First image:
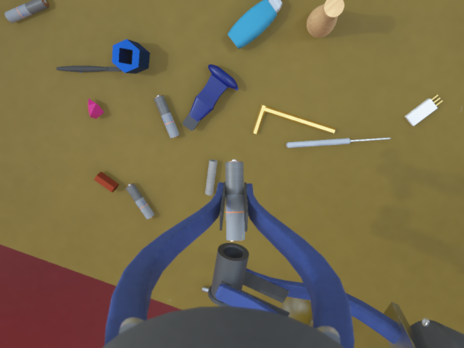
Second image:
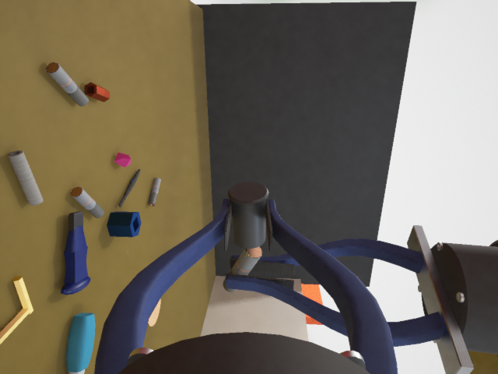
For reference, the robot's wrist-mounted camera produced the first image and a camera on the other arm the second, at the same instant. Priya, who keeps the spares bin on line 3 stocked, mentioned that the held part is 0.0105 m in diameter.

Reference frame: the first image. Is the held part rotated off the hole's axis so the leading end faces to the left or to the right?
Right
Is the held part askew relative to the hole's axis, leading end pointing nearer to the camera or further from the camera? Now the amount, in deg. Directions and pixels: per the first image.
23.7° nearer
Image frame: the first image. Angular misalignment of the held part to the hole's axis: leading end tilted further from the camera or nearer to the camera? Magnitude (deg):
23.7° nearer
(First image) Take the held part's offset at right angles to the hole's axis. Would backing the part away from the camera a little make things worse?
No
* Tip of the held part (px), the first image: (235, 240)
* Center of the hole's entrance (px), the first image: (233, 251)
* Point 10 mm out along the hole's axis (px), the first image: (236, 236)
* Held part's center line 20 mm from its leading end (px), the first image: (235, 204)
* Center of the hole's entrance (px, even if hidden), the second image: (249, 238)
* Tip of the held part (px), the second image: (254, 250)
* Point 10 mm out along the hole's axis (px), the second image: (249, 251)
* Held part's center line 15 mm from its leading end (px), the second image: (245, 263)
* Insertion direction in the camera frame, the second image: [-0.02, -0.86, -0.51]
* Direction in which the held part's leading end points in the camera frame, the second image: [0.36, -0.66, -0.66]
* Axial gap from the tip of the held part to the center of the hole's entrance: 9.1 mm
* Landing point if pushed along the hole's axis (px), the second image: (254, 238)
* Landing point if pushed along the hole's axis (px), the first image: (233, 253)
